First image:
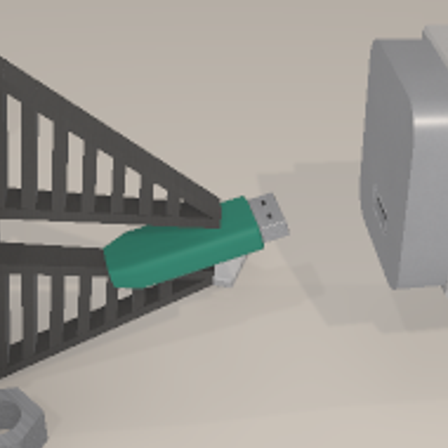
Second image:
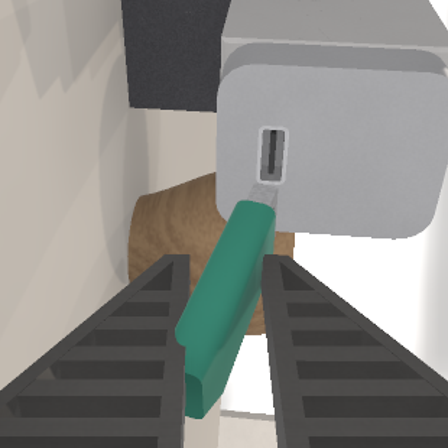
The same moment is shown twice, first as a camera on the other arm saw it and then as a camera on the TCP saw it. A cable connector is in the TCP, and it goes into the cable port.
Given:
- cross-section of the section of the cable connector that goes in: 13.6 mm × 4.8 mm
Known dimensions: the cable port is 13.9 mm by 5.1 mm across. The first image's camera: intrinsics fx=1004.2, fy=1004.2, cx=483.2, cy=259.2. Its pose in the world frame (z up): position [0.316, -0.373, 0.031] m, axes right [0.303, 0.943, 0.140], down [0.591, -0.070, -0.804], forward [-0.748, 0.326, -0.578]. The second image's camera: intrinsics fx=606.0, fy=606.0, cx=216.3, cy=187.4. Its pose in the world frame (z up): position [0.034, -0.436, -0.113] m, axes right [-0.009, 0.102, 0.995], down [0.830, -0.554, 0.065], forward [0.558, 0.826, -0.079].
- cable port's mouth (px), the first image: (379, 209)
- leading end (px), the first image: (280, 213)
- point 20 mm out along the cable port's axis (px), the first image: (301, 214)
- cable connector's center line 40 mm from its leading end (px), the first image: (120, 264)
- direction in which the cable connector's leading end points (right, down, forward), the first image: [0.91, -0.32, 0.26]
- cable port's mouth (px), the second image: (272, 156)
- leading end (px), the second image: (265, 210)
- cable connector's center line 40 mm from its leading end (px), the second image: (192, 379)
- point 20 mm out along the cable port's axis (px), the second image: (269, 205)
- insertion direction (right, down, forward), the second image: [0.10, -0.55, 0.83]
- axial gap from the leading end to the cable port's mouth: 25 mm
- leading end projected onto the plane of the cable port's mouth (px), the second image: (268, 148)
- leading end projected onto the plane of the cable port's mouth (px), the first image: (377, 207)

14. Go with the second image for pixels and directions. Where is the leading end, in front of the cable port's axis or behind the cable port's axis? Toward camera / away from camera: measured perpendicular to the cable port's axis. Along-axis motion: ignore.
in front

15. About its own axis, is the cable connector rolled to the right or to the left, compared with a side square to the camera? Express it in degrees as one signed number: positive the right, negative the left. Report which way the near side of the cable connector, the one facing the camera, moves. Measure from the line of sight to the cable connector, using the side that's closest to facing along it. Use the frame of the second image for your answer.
-15

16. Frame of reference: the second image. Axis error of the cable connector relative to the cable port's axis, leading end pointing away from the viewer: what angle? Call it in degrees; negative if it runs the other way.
-6

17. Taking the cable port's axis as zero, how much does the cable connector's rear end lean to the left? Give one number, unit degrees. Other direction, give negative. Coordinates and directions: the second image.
14

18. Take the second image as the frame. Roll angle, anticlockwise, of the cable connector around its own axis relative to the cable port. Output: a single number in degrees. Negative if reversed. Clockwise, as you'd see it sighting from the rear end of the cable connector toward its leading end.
0
